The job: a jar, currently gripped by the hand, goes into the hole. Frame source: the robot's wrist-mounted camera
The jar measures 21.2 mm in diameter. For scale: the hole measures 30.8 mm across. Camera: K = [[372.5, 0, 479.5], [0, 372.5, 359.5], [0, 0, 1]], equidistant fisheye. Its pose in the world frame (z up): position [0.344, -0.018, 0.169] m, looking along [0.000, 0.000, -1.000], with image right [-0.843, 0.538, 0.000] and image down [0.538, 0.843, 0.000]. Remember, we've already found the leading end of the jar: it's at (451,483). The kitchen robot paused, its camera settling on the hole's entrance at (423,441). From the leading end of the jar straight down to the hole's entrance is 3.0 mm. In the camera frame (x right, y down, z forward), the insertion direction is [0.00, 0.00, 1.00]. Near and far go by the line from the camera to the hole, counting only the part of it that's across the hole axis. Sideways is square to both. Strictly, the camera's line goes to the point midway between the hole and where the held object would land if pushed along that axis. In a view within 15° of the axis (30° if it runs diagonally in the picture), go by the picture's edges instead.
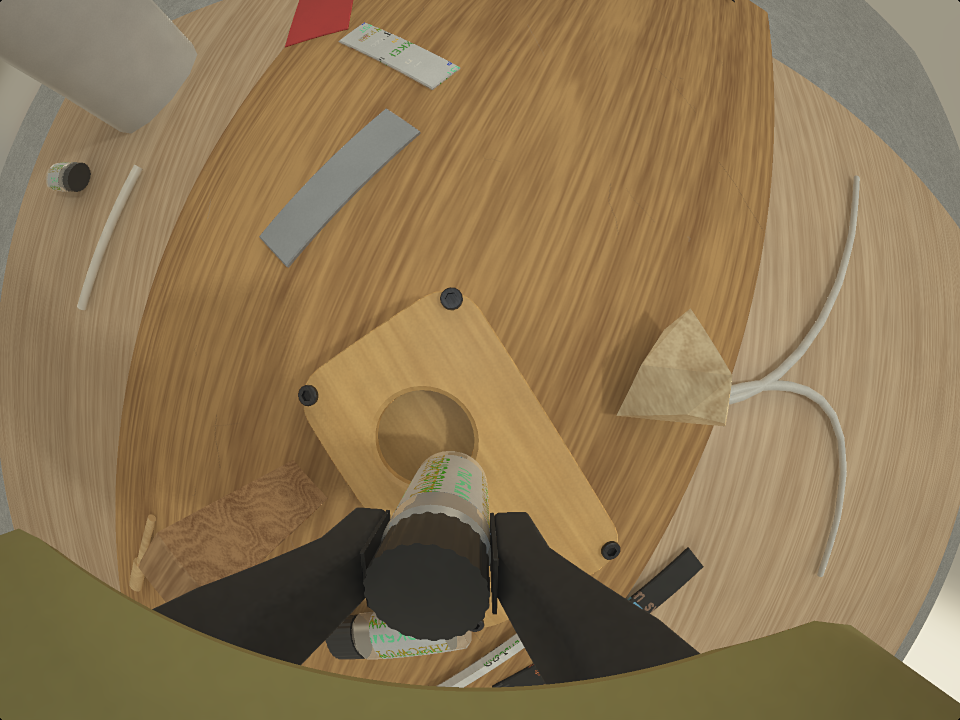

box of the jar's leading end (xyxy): [423, 456, 480, 509]
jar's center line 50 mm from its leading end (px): (430,574)
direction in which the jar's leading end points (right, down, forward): [0.00, 0.00, 1.00]
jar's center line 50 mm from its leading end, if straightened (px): (430,573)
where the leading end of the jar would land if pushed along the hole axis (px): (452,480)
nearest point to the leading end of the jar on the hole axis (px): (421,443)

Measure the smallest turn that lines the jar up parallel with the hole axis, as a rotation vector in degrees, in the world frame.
[0, 0, 0]

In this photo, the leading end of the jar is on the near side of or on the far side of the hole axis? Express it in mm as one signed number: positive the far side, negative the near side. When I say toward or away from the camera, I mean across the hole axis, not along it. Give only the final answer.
7.9

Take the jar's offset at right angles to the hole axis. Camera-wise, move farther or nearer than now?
Nearer

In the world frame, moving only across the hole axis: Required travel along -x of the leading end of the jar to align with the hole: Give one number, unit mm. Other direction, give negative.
-0.7

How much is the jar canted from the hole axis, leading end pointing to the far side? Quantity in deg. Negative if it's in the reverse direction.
0

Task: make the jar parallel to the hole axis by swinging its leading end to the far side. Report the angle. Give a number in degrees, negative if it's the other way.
0

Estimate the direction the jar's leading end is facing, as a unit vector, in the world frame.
[0.00, 0.00, -1.00]

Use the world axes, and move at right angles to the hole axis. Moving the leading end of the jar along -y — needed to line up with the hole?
yes
